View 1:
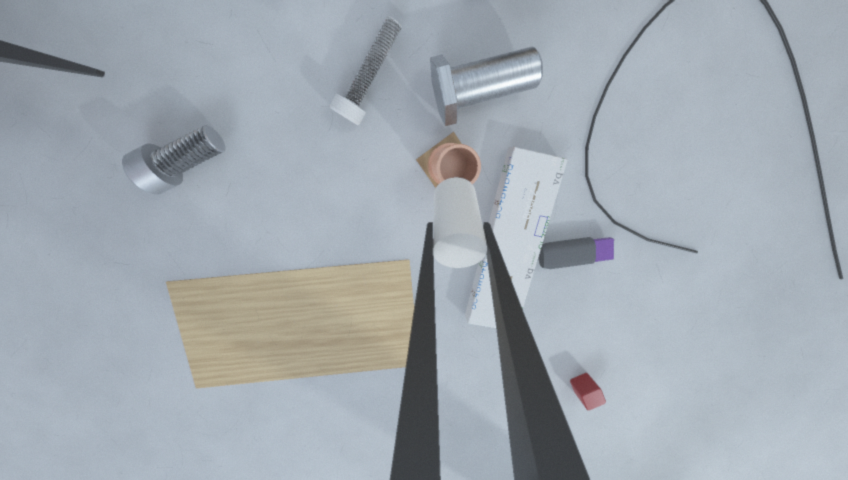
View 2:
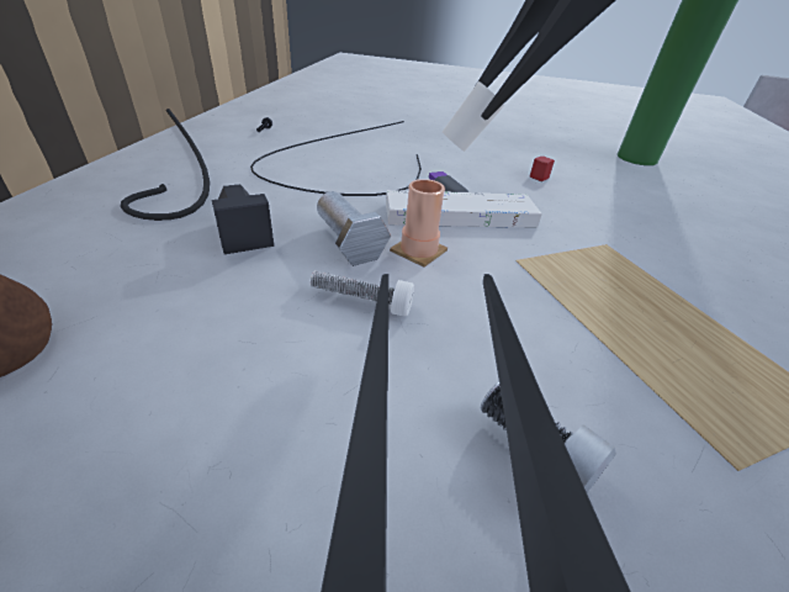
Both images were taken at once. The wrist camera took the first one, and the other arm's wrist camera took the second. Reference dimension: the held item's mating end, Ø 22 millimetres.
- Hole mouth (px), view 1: (458, 167)
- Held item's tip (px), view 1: (454, 194)
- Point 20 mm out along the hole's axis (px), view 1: (464, 168)
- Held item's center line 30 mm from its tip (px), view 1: (458, 238)
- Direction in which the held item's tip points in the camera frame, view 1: [0.00, -0.75, 0.66]
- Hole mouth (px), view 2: (426, 186)
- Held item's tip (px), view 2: (453, 141)
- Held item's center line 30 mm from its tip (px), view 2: (483, 104)
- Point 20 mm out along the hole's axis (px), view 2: (430, 159)
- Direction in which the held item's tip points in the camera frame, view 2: [-0.61, 0.69, 0.39]
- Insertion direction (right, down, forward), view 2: [-0.07, 0.78, 0.62]
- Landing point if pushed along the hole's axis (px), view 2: (445, 189)
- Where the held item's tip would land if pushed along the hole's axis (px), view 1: (446, 187)

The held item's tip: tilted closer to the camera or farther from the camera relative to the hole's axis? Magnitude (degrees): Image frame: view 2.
Closer, 13 deg

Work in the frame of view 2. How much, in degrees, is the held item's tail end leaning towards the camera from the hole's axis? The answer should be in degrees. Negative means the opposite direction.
-13

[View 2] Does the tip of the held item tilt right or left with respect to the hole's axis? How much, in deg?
Left, 32 deg

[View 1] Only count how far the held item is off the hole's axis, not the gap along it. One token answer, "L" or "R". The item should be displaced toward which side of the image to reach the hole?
R

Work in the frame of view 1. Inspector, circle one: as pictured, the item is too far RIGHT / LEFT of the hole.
Left

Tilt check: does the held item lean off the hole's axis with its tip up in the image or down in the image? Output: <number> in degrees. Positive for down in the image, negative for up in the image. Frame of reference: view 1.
-34

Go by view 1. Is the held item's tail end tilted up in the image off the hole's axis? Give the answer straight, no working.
No
